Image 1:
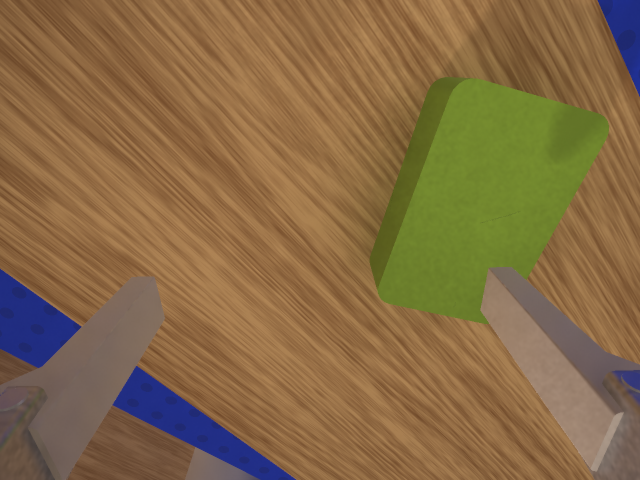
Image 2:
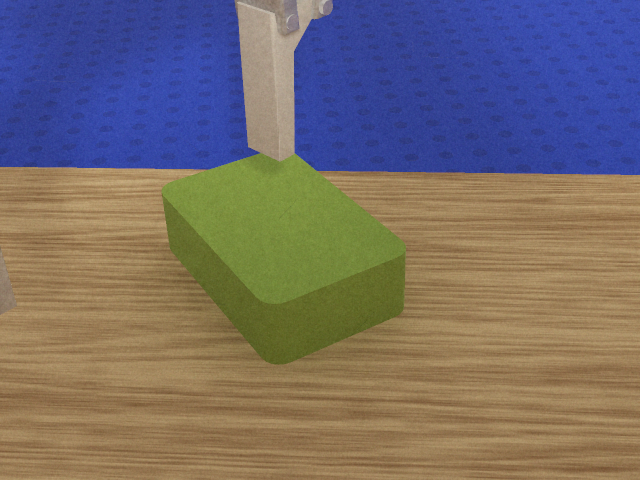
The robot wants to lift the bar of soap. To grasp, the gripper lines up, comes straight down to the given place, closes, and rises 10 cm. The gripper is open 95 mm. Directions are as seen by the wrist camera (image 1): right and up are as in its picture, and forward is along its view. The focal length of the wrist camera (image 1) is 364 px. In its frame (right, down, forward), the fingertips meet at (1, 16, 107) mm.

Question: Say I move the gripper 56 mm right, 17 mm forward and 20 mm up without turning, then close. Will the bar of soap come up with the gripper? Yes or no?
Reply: No

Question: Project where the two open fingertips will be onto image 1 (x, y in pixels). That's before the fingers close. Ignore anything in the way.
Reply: (347, 230) and (627, 223)
